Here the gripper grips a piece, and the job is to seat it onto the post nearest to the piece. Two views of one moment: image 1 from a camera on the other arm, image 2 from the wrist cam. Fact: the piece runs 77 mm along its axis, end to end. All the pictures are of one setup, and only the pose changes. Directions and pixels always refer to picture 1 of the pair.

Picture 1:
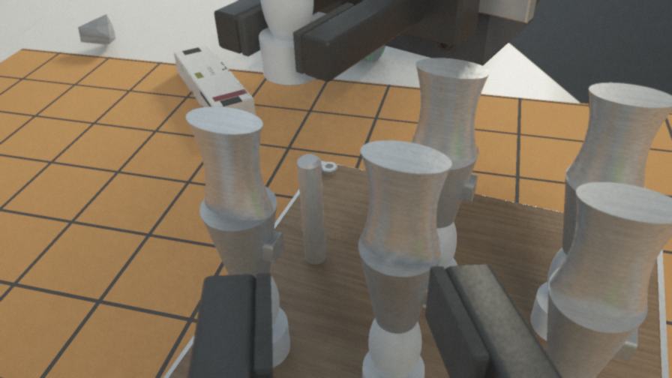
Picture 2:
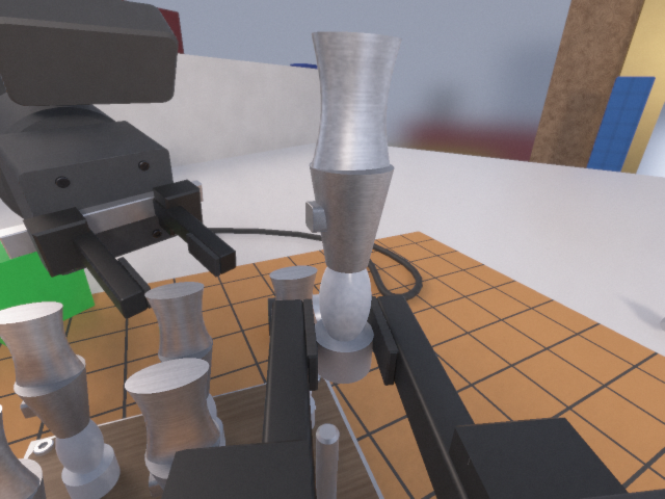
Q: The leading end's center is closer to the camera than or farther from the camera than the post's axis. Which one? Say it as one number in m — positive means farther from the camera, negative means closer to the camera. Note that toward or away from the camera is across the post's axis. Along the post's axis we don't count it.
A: 0.002
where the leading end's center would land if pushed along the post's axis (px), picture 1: (299, 155)

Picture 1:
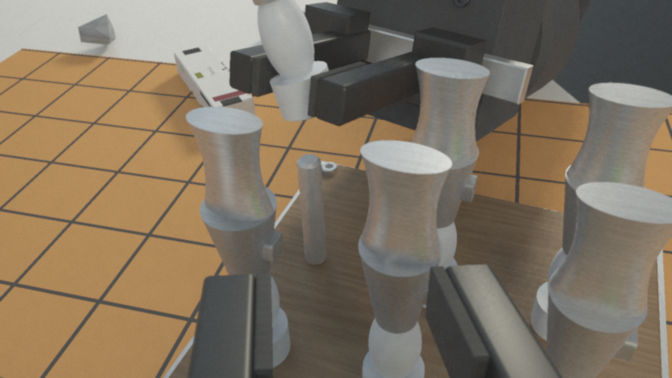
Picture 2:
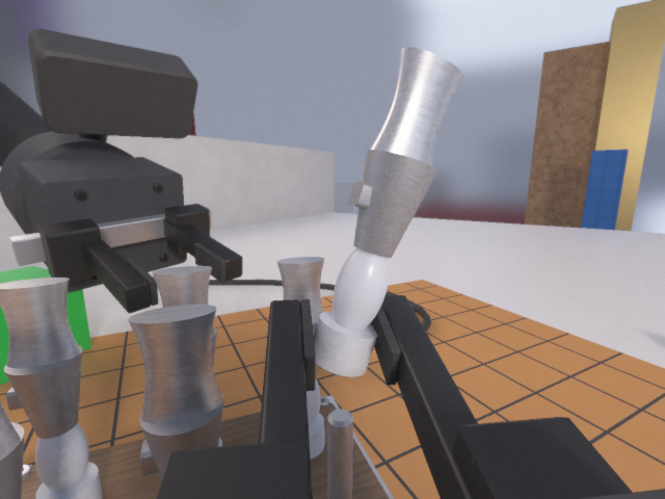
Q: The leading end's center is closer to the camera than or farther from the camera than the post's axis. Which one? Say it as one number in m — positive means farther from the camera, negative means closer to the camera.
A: 0.000
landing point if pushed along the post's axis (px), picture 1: (313, 159)

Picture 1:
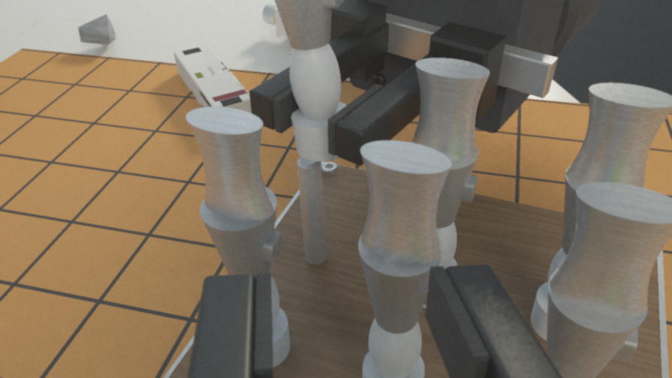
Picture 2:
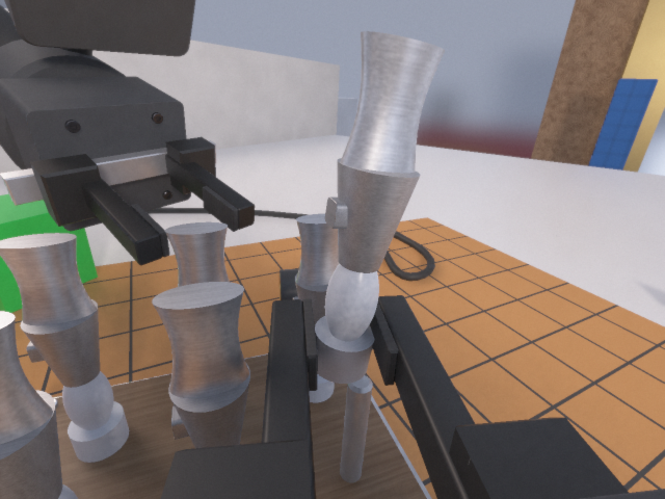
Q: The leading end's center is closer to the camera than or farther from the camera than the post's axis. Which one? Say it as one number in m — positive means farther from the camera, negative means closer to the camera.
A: -0.004
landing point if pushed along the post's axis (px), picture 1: (326, 166)
